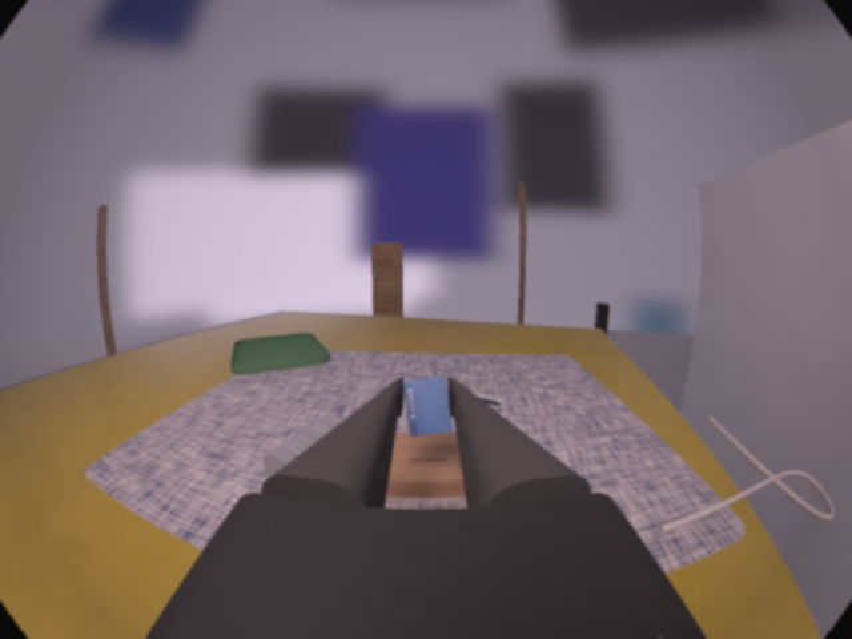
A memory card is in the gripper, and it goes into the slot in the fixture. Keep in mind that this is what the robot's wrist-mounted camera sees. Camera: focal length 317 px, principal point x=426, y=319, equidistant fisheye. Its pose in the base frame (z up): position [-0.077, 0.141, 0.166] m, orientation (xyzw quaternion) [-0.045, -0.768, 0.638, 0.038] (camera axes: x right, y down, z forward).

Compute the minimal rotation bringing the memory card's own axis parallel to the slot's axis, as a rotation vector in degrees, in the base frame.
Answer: [-33, -4, 0]

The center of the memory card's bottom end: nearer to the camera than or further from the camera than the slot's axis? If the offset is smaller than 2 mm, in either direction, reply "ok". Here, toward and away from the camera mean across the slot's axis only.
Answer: nearer

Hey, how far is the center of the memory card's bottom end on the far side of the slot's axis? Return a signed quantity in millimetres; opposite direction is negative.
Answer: -23.5

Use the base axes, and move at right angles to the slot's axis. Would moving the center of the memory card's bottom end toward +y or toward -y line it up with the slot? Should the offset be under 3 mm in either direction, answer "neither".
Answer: -y

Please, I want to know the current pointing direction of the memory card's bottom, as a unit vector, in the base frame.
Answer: [-0.07, 0.54, -0.84]

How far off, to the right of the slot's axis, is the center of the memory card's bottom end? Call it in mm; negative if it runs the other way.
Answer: 1.1

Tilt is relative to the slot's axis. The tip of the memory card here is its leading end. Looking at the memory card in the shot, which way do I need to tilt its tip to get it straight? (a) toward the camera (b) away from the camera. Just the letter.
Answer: b

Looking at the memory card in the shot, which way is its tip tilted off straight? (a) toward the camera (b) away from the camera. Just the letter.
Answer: a

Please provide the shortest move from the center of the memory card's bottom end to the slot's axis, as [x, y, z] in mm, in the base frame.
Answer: [-2.0, -23.4, 0.0]

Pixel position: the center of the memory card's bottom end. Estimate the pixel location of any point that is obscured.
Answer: x=431, y=434

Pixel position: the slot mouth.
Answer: x=429, y=459

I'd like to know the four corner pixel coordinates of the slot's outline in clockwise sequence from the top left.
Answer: x=410, y=458, x=447, y=458, x=448, y=460, x=410, y=461

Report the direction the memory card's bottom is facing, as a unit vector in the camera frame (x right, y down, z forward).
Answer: [0.13, 0.92, -0.36]

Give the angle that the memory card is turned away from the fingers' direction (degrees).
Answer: 122

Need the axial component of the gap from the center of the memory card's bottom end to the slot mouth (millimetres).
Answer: 35.0

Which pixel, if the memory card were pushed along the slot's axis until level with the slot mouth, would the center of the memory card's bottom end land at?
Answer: x=430, y=481

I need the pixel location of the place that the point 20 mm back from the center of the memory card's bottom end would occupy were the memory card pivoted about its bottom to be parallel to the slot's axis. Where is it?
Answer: x=431, y=402
